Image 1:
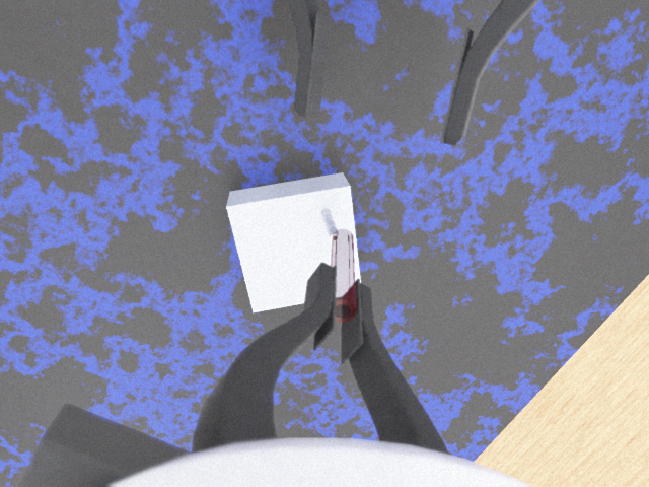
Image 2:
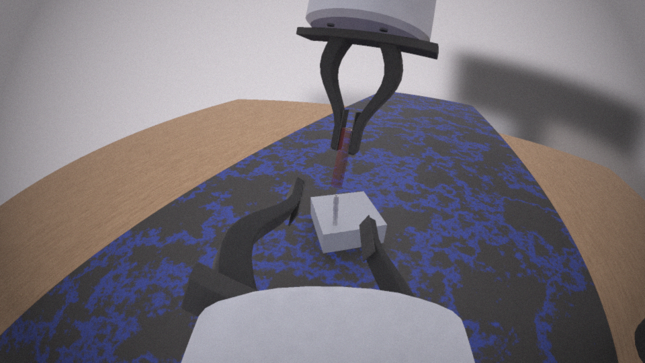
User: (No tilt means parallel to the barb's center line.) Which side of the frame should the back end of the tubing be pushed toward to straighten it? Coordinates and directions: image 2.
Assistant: Left
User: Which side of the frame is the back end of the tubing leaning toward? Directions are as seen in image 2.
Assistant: Right
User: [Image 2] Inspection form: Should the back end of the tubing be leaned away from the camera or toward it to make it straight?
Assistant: The back end should be leaned 6° toward the camera.
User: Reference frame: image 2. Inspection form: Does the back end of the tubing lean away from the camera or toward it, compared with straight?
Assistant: The back end leans 6° away from the camera.
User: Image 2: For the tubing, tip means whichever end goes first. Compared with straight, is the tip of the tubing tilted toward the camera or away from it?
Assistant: The tip is tilted 6° toward the camera.
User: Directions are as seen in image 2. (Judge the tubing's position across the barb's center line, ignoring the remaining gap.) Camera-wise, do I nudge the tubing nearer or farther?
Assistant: farther
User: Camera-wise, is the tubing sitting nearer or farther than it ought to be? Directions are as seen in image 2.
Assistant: nearer
